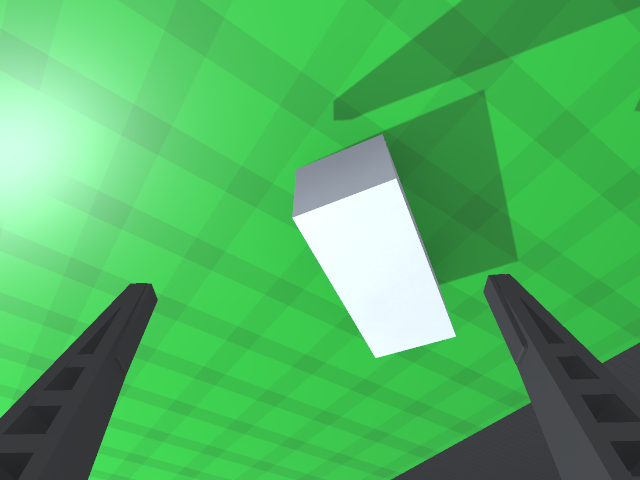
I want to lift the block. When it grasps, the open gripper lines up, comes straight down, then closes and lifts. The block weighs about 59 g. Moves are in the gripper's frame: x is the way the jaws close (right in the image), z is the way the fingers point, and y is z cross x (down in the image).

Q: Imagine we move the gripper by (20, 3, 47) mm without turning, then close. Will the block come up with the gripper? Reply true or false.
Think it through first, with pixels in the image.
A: Open fingertips: (258, 197) and (496, 191)
Their height above the table: 6 mm
Way in: clear.
The fingers overlap it by 23 mm from their tips.
Width at the pads: 33 mm
Once gripped, the pads press on it about 15° from head-on.
Weight: about 59 g
Center of mass: (378, 255), 22 mm horizontally from the middle of where it's gripped
The pads can hold that.
Answer: true
